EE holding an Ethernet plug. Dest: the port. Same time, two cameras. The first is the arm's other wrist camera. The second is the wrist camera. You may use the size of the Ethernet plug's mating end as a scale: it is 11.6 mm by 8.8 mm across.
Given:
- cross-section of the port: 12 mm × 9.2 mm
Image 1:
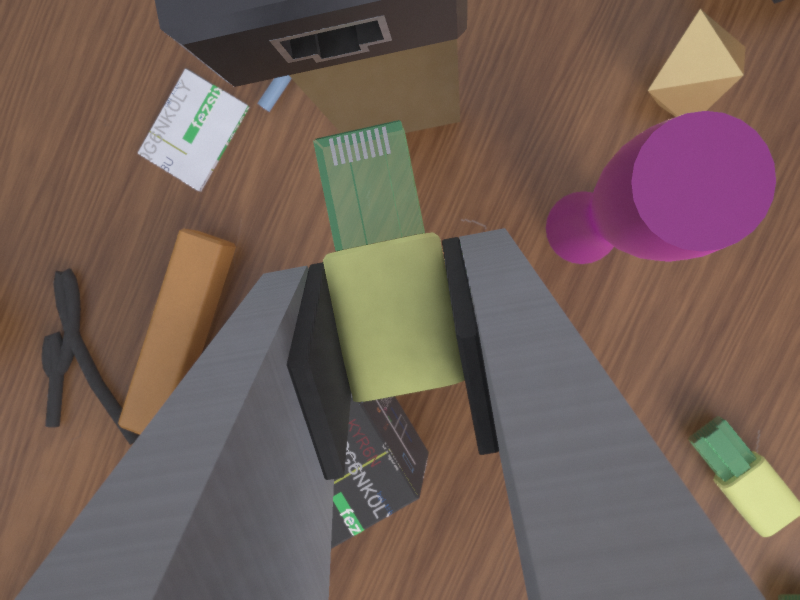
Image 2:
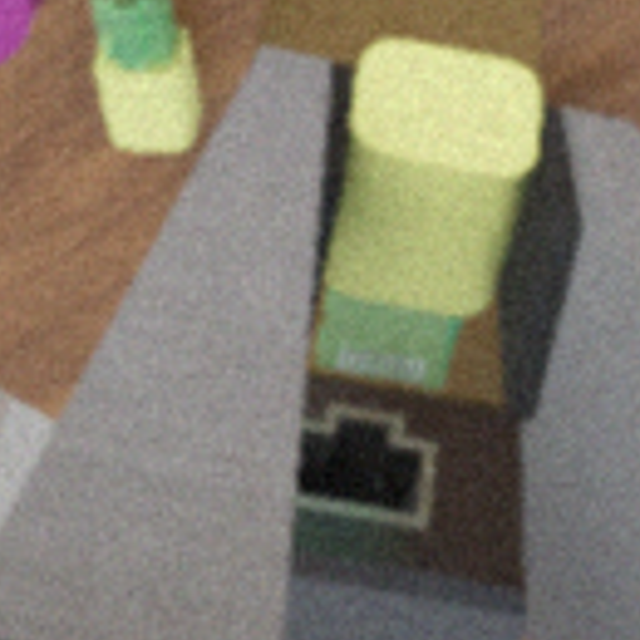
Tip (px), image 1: (359, 134)
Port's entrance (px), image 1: (333, 40)
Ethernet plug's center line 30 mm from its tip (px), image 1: (404, 355)
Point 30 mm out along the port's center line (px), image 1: (377, 279)
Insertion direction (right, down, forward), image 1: [-0.18, -0.98, -0.02]
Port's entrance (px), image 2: (358, 472)
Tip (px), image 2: (381, 347)
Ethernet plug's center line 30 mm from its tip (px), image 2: (438, 139)
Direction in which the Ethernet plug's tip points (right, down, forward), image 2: [-0.17, 0.74, 0.65]
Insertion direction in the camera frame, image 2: [-0.19, 0.74, 0.65]
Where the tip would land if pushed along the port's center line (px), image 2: (362, 410)
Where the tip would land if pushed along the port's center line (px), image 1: (345, 55)
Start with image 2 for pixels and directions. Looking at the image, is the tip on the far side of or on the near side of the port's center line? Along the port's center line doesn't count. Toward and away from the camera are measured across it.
Far side
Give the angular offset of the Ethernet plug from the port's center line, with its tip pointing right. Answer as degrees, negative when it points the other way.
1
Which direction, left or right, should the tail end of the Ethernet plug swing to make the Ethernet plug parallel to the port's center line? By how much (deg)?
Right, 1 degree
